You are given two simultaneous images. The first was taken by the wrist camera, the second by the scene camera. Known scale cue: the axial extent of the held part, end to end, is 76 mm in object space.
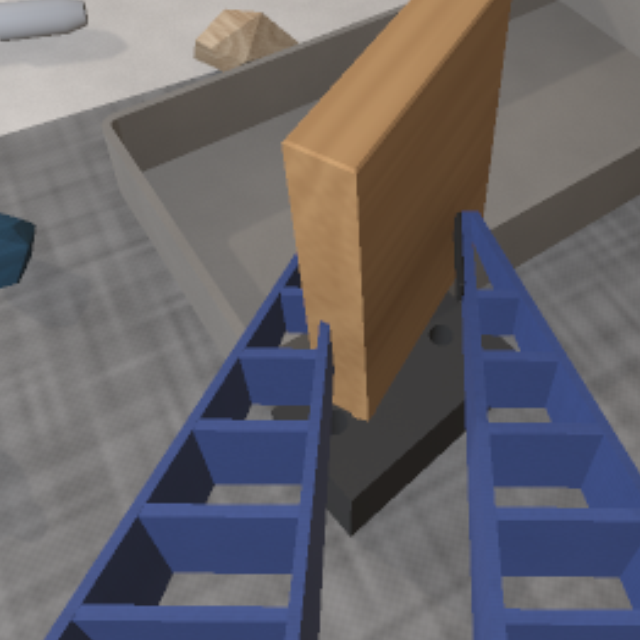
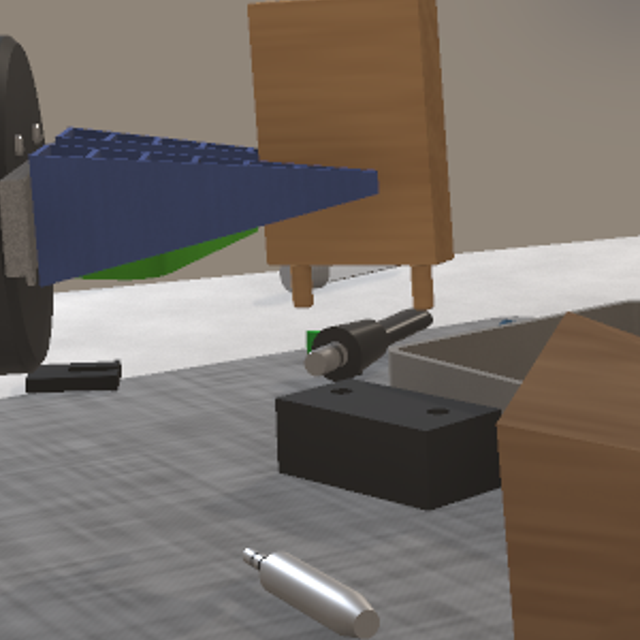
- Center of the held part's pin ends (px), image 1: (404, 340)
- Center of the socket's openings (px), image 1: (390, 376)
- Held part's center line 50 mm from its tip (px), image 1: (408, 175)
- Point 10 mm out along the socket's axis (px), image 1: (391, 353)
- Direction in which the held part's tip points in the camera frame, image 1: [-0.01, 0.68, 0.73]
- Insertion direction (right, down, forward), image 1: [-0.05, 0.71, 0.71]
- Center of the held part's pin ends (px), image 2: (362, 308)
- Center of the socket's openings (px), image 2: (388, 401)
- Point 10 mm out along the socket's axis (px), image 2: (387, 361)
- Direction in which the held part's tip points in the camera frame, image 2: [0.08, 0.99, 0.10]
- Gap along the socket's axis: 24 mm
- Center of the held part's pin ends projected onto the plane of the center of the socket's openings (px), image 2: (366, 404)
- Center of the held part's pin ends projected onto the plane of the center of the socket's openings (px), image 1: (399, 400)

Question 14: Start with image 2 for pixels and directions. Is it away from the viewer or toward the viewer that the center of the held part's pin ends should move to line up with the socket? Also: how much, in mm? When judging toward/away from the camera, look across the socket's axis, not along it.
Away, 2 mm

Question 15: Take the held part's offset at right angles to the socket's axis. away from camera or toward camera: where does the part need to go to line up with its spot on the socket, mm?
away from camera, 2 mm

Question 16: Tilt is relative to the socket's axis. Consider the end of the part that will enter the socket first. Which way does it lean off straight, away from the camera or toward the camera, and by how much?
Toward the camera, 2°

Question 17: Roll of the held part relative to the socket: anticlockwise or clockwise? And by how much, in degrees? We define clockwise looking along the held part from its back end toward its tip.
Anticlockwise, 18 degrees

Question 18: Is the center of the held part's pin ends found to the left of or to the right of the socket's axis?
Left

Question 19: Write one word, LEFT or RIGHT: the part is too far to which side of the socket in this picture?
LEFT

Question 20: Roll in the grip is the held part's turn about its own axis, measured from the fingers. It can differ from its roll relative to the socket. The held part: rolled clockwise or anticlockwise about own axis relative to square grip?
Clockwise

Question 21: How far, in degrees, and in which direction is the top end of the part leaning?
2° to the left

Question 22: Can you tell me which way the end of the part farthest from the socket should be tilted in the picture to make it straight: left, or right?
Right
